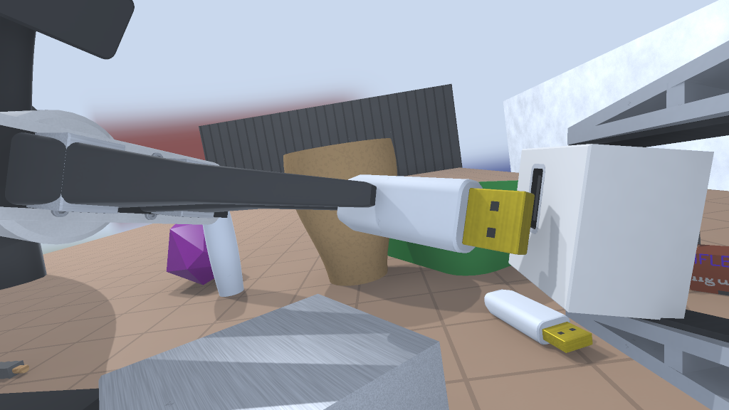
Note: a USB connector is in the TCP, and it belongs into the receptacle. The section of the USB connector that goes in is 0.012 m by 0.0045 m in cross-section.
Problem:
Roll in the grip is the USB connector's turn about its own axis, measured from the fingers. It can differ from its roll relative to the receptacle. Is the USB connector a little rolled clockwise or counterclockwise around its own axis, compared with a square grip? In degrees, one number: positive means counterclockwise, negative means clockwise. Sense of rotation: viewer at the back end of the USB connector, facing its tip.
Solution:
-1

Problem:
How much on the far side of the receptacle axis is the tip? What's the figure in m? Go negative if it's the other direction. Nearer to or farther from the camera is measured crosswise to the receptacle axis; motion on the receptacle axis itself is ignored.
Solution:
-0.0073

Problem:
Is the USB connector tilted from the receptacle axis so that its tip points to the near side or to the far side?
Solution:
near side

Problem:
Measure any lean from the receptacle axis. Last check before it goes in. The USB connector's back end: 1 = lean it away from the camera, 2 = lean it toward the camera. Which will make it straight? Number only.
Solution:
2

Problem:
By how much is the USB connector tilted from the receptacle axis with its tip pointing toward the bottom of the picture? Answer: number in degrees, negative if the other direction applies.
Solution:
2

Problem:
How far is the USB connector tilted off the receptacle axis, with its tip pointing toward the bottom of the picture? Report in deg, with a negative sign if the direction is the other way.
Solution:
2

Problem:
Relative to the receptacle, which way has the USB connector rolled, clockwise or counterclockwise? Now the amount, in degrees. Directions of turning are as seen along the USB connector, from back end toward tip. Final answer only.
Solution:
counterclockwise, 9 degrees

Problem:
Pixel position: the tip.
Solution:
(526, 223)

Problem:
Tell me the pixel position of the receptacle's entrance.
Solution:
(534, 198)

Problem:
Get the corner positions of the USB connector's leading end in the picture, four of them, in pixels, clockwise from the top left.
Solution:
(525, 191), (535, 194), (527, 255), (516, 254)

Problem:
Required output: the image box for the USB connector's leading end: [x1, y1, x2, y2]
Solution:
[516, 191, 535, 255]

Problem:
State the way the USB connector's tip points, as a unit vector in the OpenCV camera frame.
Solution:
[0.68, 0.09, -0.73]

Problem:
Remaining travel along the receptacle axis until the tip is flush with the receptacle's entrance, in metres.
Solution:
0.0042 m

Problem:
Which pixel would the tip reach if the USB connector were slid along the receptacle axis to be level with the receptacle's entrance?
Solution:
(548, 225)

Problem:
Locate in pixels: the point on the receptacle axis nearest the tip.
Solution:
(514, 196)
